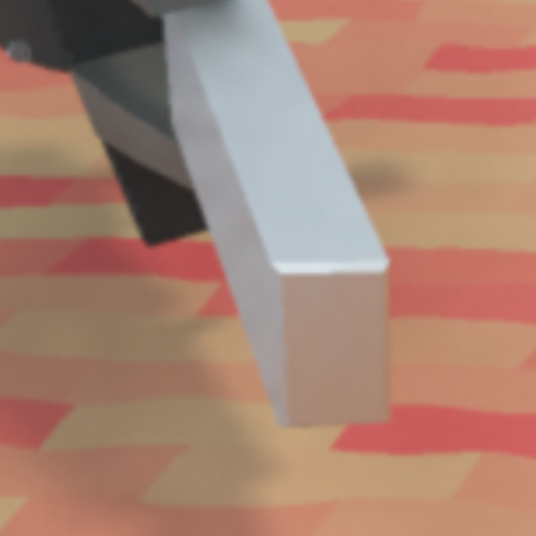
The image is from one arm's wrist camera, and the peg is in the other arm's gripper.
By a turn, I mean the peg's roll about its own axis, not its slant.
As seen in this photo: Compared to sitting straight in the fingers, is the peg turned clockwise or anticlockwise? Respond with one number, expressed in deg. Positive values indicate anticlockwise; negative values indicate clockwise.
-14
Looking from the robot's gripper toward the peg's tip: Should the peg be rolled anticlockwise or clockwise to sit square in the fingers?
Clockwise
